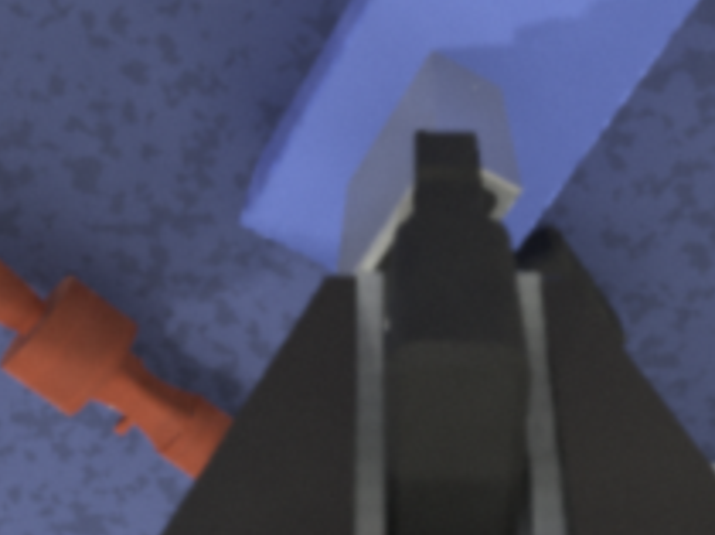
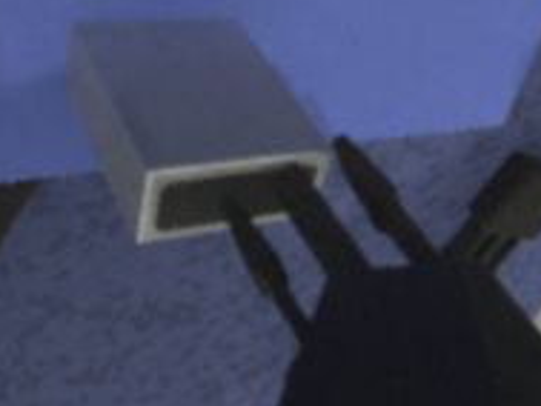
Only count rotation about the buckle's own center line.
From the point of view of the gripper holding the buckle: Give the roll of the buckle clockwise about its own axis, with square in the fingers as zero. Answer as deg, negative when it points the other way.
0.0
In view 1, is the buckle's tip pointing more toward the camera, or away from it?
away
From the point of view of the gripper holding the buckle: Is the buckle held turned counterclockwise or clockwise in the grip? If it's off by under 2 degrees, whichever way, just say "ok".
ok
